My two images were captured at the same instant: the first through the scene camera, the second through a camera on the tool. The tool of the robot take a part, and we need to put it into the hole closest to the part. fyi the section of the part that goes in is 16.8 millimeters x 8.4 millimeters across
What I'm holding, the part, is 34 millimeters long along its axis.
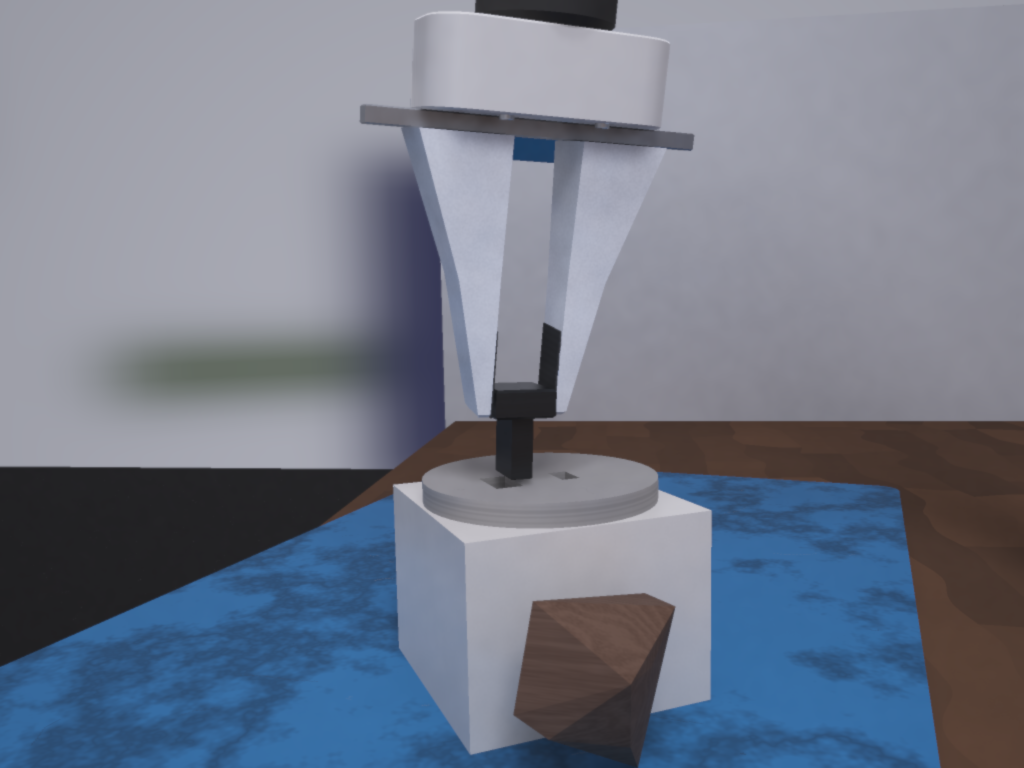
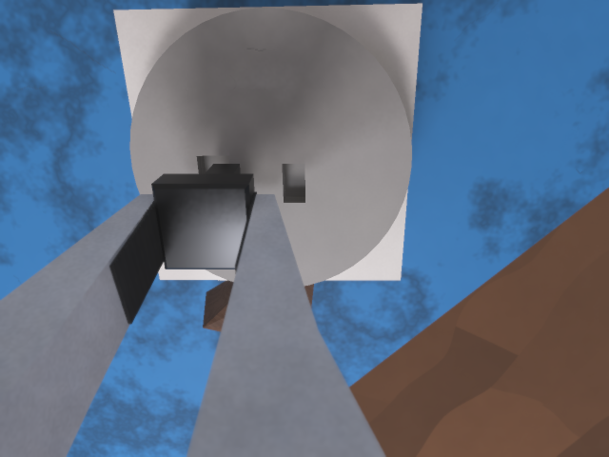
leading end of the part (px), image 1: [513, 474]
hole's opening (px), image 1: [500, 482]
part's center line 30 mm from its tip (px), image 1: [515, 395]
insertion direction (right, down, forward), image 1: [0.02, 0.99, 0.11]
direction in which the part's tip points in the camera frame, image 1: [-0.02, 0.99, 0.12]
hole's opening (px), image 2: [215, 184]
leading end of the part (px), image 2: [228, 188]
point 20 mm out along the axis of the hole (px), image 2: [198, 203]
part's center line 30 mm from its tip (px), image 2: [207, 224]
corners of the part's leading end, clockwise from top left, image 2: [213, 163], [239, 163], [243, 212], [218, 212]
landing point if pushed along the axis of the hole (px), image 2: [230, 186]
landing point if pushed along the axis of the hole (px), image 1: [513, 481]
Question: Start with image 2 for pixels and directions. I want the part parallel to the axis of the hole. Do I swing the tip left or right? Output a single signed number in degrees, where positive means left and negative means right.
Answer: -2
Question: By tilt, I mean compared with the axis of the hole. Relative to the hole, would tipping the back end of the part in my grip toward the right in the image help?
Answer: No
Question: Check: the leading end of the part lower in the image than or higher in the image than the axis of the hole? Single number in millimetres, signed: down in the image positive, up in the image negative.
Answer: 1
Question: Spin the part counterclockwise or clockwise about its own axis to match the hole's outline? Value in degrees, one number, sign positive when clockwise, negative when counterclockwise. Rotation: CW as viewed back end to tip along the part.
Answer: -1
